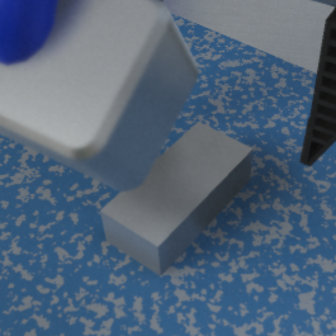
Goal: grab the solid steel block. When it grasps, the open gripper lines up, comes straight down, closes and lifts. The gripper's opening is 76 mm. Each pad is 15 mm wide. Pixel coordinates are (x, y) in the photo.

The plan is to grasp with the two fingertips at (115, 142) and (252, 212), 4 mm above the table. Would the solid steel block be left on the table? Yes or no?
No
